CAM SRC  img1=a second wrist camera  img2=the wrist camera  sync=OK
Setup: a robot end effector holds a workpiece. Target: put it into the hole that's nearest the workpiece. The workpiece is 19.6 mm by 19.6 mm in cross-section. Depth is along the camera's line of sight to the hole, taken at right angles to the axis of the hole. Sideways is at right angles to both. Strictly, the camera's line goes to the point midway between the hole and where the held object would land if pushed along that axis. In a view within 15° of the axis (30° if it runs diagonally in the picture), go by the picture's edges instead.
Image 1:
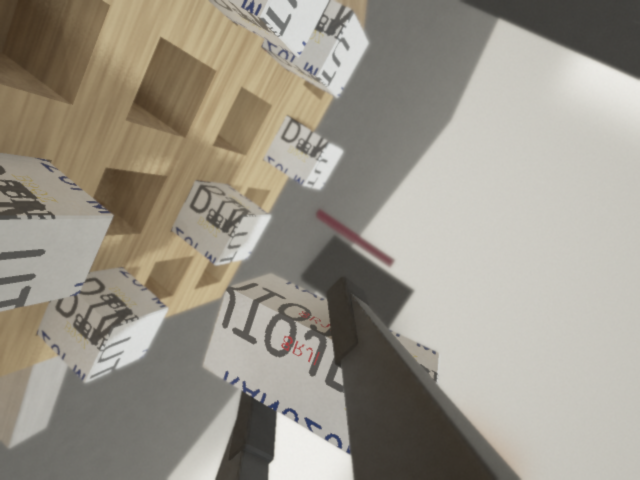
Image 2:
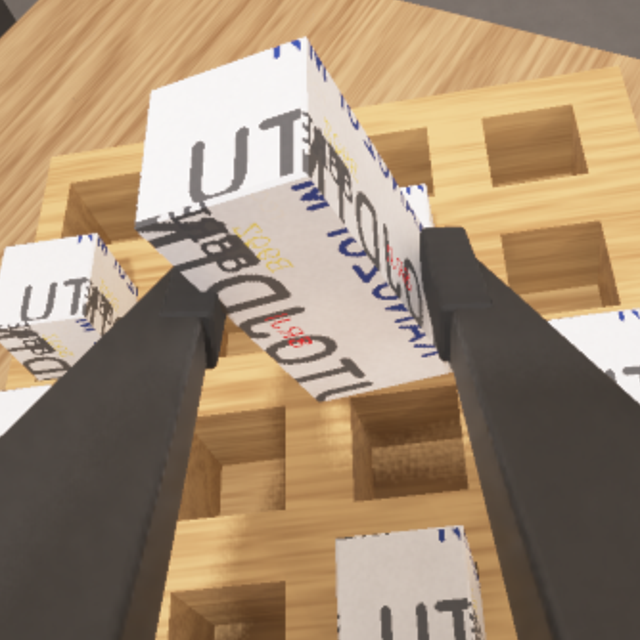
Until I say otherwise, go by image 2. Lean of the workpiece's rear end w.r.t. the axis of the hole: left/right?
Left
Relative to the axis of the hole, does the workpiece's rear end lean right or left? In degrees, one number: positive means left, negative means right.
12
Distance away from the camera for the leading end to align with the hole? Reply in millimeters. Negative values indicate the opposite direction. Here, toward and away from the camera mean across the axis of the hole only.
3
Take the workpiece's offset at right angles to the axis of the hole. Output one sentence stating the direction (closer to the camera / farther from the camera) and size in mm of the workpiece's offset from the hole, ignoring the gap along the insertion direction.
The workpiece is 3 mm closer to the camera.
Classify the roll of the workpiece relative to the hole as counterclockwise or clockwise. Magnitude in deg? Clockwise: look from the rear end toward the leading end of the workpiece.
0 degrees
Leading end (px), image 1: [238, 315]
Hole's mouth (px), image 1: [125, 204]
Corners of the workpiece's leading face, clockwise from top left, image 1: [226, 287], [268, 274], [247, 336], [202, 363]
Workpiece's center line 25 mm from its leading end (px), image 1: [329, 363]
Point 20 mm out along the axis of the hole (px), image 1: [175, 245]
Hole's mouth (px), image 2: [406, 441]
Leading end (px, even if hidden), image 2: [381, 327]
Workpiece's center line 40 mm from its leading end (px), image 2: [248, 161]
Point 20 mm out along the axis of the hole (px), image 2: [389, 394]
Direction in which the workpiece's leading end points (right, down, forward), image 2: [0.38, 0.52, 0.76]
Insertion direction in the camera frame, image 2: [0.18, 0.57, 0.80]
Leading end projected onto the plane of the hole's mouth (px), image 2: [423, 451]
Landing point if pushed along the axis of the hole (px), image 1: [114, 213]
